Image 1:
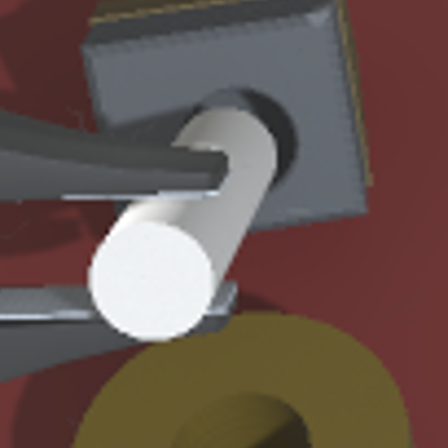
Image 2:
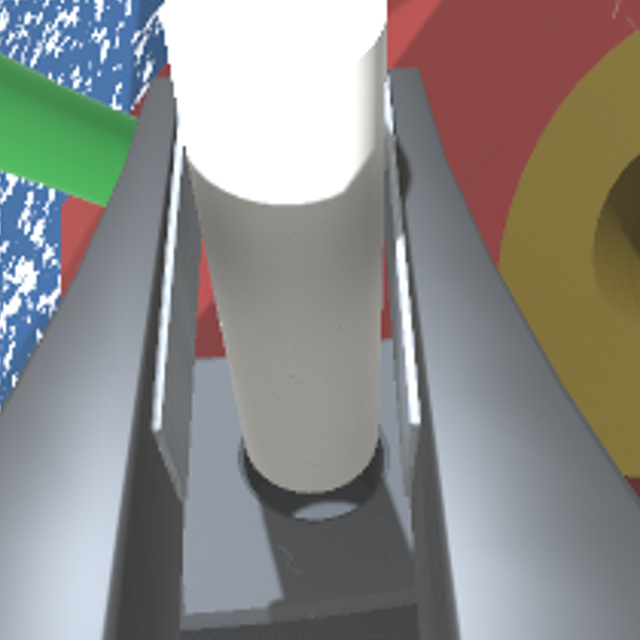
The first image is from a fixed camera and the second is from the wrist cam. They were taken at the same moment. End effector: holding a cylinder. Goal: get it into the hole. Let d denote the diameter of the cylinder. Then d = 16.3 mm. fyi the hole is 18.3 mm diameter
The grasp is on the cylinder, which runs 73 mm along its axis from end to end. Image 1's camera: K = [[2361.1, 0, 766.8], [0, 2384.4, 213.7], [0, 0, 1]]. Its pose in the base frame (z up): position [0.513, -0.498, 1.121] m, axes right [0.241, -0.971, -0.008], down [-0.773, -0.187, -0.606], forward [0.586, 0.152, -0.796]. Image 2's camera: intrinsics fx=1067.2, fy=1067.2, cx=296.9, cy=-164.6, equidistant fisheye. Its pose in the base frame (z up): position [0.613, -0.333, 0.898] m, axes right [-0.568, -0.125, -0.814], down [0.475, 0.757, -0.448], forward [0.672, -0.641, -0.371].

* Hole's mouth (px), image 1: (239, 144)
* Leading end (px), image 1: (226, 156)
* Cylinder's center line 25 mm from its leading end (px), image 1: (203, 194)
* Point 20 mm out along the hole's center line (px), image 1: (232, 177)
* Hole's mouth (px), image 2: (314, 456)
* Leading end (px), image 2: (311, 434)
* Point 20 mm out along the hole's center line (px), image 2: (315, 379)
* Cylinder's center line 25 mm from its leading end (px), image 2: (302, 337)
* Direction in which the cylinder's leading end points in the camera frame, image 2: [0.05, 0.83, 0.55]
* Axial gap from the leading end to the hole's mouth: 9.3 mm
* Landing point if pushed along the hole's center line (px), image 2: (310, 466)
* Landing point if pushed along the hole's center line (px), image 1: (230, 142)
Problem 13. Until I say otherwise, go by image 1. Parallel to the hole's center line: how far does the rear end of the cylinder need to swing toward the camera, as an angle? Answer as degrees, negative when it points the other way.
-1
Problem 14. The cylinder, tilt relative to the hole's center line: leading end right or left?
Right
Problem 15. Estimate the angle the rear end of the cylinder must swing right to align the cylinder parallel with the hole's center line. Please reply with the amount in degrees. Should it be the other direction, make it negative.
4
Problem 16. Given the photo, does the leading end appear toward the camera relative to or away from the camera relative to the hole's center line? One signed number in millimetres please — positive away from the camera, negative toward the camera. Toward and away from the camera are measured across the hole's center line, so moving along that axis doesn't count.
0.0
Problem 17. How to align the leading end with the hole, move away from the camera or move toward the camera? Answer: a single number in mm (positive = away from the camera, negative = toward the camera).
0.0
